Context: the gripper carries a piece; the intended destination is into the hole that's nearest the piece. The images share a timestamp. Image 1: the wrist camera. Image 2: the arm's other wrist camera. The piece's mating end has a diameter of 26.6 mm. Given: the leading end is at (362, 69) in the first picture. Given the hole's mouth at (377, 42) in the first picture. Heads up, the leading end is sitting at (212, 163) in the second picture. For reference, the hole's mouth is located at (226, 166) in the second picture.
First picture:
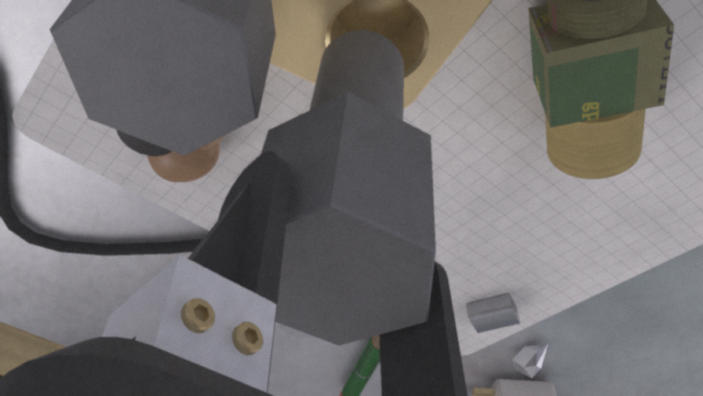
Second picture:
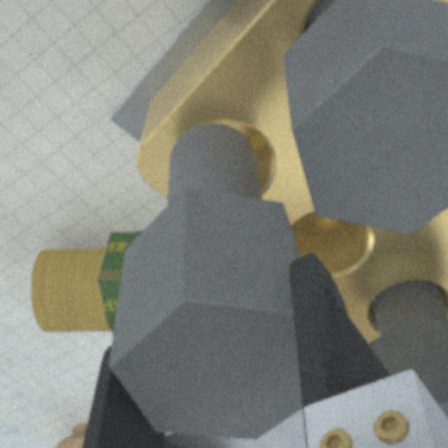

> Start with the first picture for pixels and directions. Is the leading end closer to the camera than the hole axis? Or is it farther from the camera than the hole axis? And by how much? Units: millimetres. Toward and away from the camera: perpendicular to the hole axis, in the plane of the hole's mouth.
4.9 mm farther
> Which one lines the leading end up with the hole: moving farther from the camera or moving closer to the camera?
Closer
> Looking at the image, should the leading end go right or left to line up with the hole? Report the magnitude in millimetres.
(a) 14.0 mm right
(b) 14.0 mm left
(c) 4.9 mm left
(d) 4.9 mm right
d
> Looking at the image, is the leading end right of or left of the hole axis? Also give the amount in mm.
4.9 mm left
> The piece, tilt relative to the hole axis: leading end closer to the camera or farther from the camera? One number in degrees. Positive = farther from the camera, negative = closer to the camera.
3
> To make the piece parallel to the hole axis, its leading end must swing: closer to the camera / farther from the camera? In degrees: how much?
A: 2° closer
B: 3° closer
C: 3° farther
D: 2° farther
B
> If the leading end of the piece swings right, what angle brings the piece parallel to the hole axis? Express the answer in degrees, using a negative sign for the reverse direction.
-3
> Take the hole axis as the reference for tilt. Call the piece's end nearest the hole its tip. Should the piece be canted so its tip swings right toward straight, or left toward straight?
Left
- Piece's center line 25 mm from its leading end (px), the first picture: (356, 114)
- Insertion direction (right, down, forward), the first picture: [0.02, -0.72, 0.70]
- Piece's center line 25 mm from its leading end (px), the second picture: (215, 207)
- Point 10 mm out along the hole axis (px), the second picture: (225, 183)
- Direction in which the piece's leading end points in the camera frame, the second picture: [-0.05, -0.65, 0.76]
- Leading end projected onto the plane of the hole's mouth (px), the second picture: (213, 150)
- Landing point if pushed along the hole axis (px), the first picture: (362, 55)
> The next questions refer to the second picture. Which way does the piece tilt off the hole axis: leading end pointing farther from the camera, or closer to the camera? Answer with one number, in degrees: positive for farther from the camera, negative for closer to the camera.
3
